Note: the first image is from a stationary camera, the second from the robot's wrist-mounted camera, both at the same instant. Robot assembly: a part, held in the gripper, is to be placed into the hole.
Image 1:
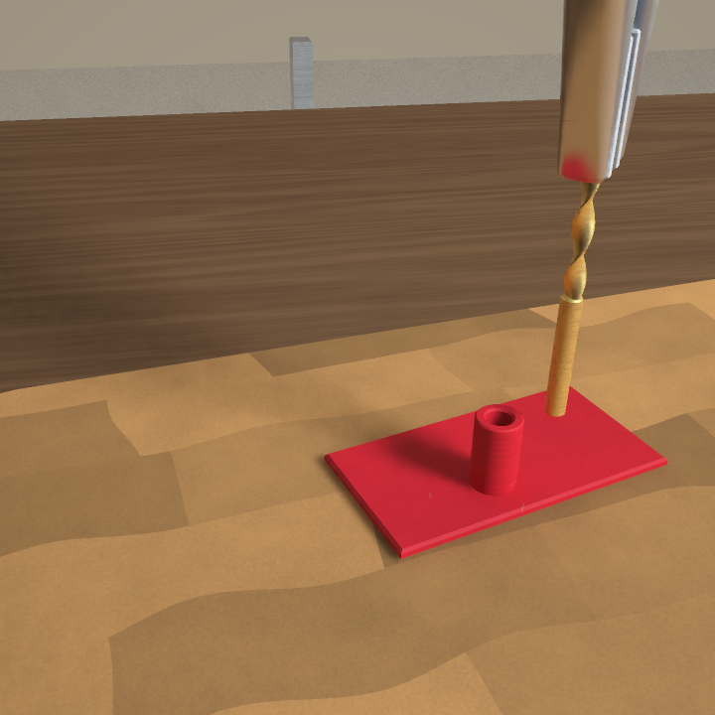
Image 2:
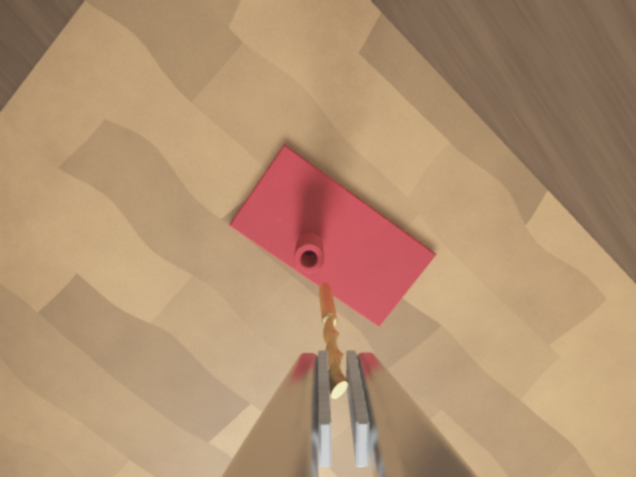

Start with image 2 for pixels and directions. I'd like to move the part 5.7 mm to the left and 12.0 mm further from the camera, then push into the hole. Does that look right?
Not yet. That move goes the wrong way. Move the part 5.7 mm to the left and 12.0 mm nearer to the camera. Then slide it straight in.
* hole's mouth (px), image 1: (499, 416)
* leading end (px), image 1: (554, 412)
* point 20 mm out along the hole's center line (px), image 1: (507, 345)
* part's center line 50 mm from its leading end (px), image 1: (584, 218)
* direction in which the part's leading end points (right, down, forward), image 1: [-0.02, 0.87, 0.49]
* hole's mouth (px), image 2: (309, 258)
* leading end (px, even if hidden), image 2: (325, 288)
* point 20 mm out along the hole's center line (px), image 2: (308, 273)
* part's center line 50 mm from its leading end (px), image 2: (333, 348)
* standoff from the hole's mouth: 1.4 mm
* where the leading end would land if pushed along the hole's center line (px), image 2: (324, 287)
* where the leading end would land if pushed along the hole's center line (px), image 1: (553, 417)
